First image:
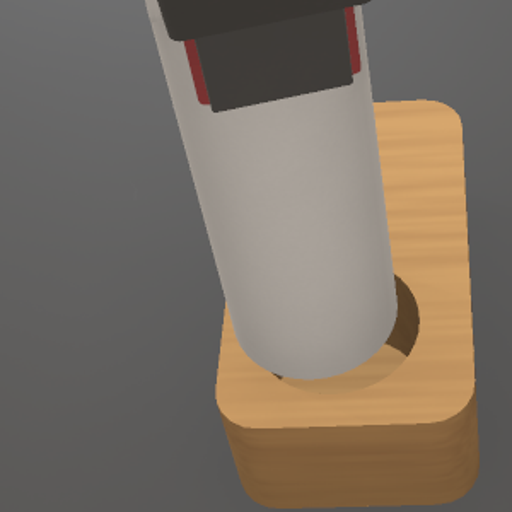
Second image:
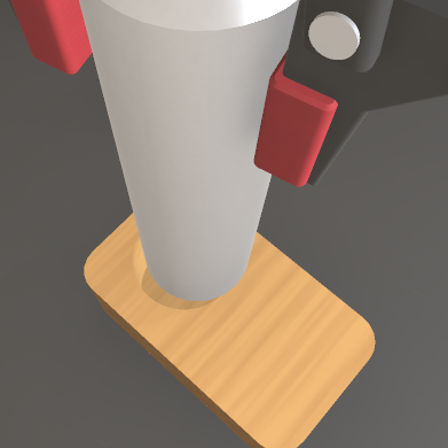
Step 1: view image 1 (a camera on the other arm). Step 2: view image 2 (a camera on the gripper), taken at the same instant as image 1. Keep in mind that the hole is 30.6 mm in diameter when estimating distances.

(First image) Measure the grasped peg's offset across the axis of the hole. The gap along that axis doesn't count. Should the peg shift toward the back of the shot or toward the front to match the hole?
Toward the front
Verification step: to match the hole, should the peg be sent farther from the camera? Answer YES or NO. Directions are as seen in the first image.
NO
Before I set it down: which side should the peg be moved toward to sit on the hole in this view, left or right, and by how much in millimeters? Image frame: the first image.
Right, 3.4 millimeters
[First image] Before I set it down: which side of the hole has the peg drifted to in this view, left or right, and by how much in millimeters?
Left, 3.4 millimeters
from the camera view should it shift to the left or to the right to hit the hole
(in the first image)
to the right
